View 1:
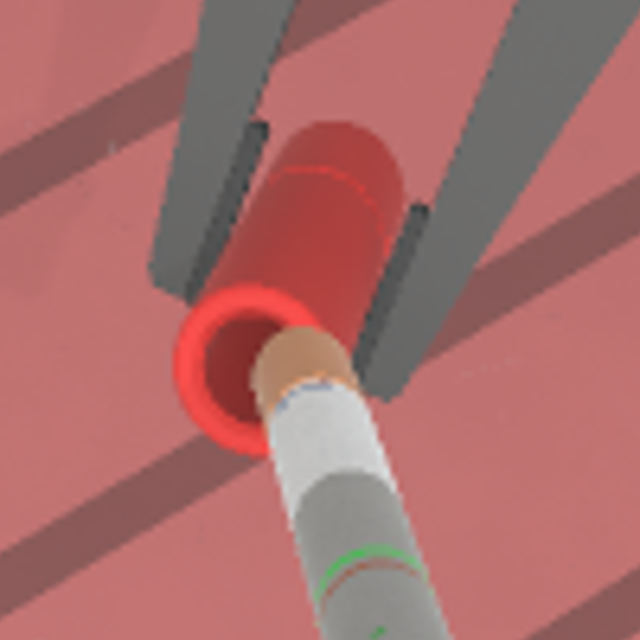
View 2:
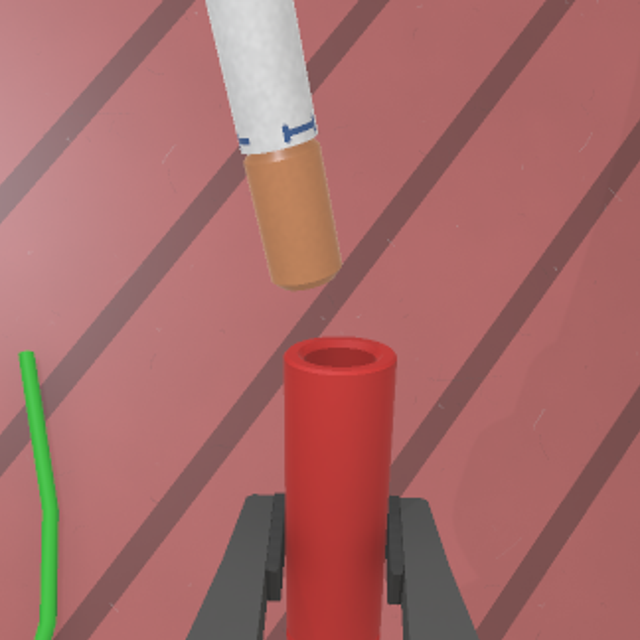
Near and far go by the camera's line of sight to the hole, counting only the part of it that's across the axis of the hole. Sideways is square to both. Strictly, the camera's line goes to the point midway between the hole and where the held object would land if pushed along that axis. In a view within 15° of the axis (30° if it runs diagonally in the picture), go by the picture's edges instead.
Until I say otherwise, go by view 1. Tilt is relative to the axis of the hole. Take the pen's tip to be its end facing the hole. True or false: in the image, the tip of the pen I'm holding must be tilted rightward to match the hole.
True
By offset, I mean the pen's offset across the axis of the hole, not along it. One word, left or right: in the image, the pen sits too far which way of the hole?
right
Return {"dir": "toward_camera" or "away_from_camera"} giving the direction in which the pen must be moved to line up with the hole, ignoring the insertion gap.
{"dir": "away_from_camera"}
